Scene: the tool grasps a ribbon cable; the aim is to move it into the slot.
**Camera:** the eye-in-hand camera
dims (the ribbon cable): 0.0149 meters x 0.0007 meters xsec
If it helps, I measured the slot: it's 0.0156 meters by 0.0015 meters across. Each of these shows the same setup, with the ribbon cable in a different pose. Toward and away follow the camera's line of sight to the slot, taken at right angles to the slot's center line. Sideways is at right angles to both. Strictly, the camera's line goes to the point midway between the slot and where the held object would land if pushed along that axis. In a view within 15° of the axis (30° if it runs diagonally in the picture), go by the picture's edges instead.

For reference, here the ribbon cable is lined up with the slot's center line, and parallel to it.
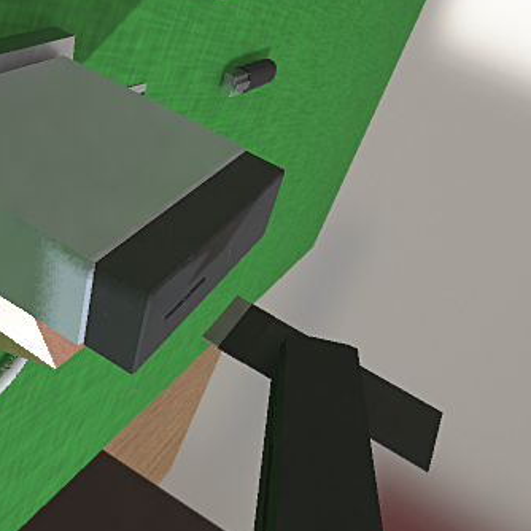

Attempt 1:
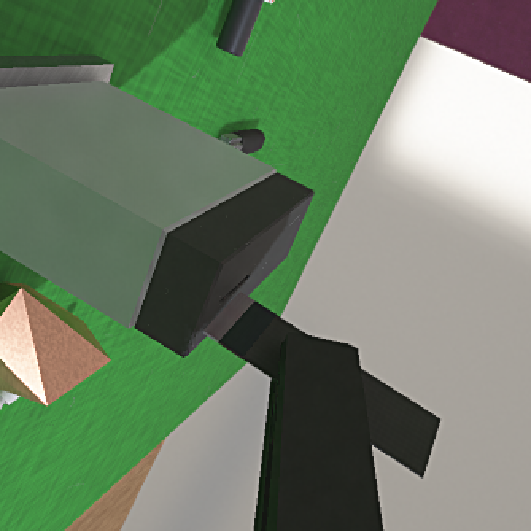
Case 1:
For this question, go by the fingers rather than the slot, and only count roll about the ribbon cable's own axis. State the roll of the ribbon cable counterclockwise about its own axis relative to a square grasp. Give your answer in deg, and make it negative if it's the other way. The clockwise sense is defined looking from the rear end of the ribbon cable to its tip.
0
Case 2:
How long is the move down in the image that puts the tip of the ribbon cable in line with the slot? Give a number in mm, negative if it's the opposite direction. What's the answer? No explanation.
-6
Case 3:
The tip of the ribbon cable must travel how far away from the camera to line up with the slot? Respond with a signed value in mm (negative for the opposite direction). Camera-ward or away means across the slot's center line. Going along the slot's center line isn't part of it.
2
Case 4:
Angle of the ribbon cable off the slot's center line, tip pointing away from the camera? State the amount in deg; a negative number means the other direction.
1
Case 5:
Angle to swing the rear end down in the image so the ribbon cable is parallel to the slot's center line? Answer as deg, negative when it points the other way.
-3
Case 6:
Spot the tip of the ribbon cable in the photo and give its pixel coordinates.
[222, 311]
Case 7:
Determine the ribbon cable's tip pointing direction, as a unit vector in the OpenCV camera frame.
[-0.85, -0.47, 0.22]

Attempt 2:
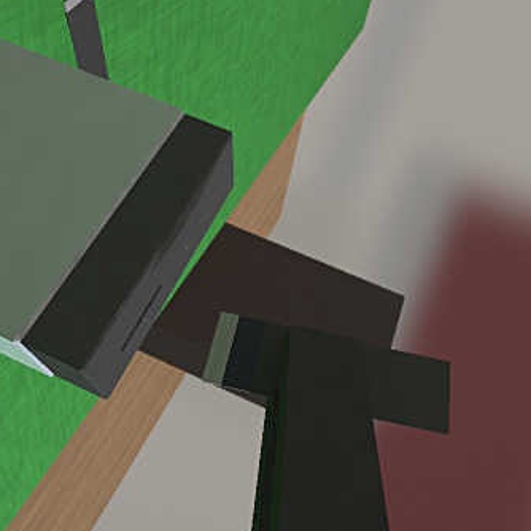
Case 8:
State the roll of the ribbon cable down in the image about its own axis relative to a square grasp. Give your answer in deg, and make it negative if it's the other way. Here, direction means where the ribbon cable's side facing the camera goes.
23
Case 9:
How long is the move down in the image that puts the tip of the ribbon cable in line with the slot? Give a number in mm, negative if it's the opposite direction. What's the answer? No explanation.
0
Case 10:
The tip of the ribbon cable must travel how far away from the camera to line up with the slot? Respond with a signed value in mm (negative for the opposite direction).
0
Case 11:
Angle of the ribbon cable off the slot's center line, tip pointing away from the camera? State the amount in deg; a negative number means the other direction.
-5
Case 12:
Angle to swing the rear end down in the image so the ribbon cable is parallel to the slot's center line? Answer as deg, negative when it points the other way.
11
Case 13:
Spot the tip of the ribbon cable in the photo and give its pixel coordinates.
[211, 345]
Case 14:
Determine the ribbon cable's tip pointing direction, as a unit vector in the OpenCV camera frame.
[-0.98, -0.22, -0.01]

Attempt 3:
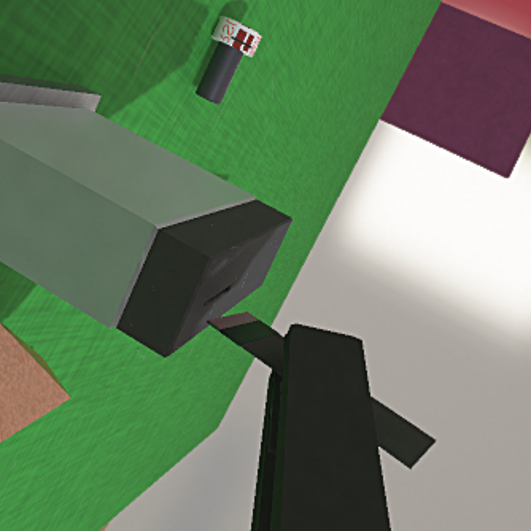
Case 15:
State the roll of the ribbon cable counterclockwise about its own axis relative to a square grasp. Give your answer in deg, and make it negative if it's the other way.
-22
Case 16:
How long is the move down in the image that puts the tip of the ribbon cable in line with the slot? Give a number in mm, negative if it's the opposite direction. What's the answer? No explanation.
-3
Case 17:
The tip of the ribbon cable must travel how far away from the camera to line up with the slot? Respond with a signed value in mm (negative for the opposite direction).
-2
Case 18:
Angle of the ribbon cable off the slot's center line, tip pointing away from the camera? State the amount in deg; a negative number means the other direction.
17
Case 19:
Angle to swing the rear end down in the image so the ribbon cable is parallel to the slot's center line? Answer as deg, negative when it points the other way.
-4
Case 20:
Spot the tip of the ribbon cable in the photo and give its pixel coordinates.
[227, 316]
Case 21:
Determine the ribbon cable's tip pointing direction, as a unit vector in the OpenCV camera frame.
[-0.79, -0.37, 0.49]

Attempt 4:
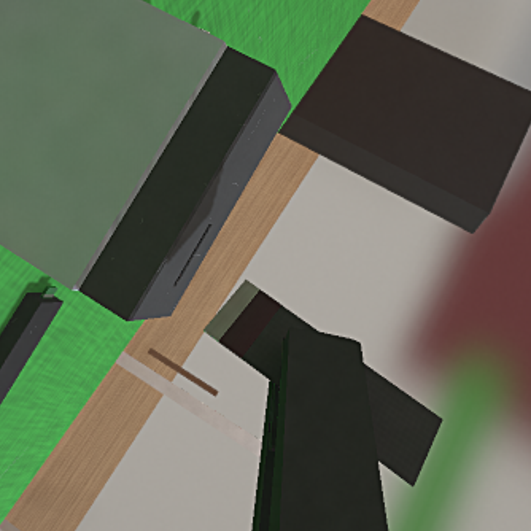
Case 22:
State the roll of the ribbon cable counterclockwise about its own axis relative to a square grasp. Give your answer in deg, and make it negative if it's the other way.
18
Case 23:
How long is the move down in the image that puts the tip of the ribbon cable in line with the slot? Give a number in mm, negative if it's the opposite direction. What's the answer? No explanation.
-5
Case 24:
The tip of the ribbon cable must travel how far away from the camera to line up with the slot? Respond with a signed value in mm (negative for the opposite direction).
1
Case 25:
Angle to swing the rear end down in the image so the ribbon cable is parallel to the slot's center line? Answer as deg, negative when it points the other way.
-5
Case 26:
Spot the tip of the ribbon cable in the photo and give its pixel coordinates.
[225, 304]
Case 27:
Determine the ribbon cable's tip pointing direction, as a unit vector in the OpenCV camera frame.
[-0.83, -0.53, 0.20]
